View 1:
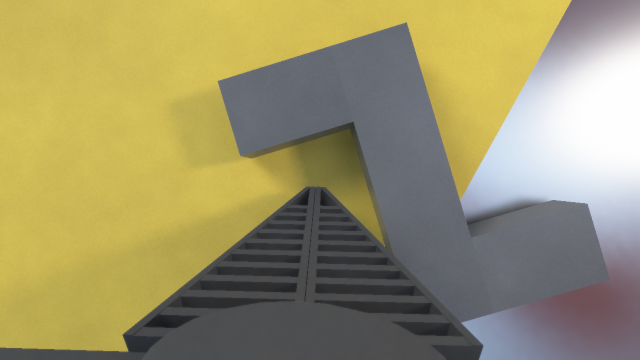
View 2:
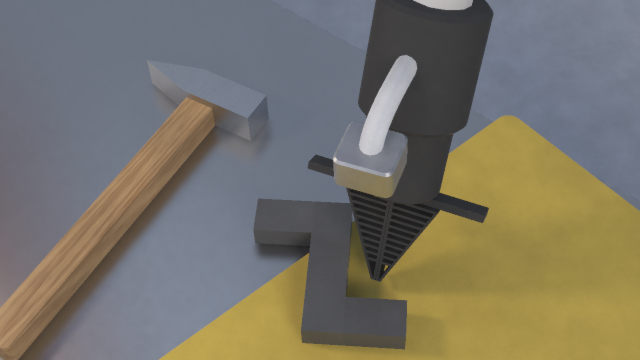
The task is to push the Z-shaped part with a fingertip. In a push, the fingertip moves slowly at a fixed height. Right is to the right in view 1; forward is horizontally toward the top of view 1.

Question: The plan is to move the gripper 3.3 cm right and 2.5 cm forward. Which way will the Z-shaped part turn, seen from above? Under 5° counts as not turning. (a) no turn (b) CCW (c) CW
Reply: c

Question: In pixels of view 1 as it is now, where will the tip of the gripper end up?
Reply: (402, 136)

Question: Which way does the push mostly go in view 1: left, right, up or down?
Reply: right

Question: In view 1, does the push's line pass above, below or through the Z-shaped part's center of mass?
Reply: Above it
